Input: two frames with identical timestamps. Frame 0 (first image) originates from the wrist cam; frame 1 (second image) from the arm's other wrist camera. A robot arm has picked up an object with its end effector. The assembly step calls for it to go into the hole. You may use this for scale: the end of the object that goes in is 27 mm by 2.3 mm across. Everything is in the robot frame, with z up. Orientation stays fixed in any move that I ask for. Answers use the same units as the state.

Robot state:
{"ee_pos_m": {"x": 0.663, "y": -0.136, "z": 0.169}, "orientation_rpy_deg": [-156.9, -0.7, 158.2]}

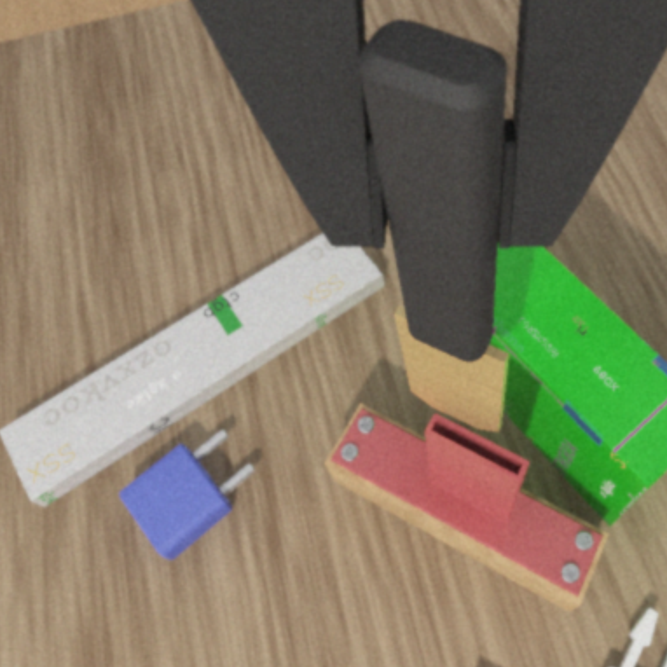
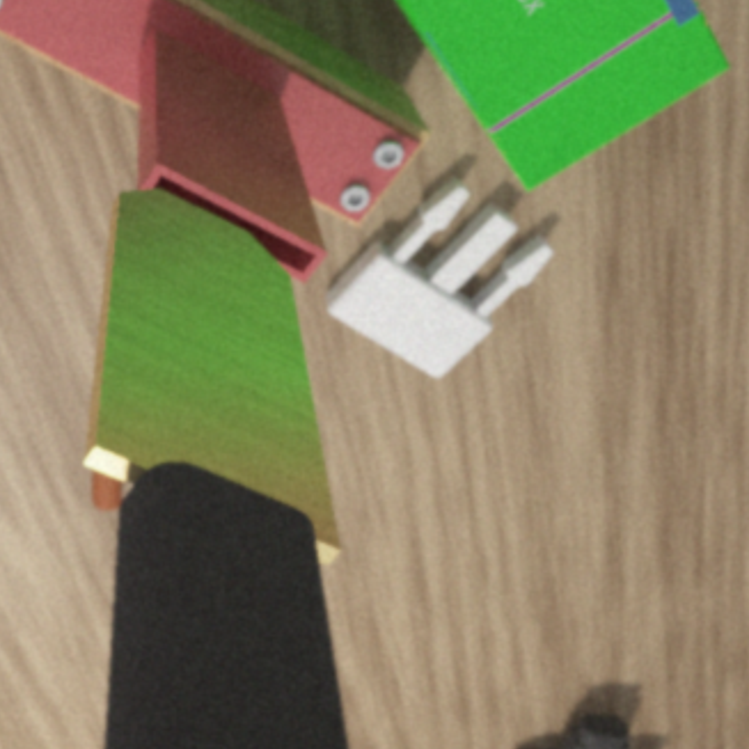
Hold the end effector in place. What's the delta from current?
{"x": 0.000, "y": 0.000, "z": 0.000}
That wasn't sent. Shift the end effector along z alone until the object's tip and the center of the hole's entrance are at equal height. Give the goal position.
{"x": 0.663, "y": -0.136, "z": 0.160}
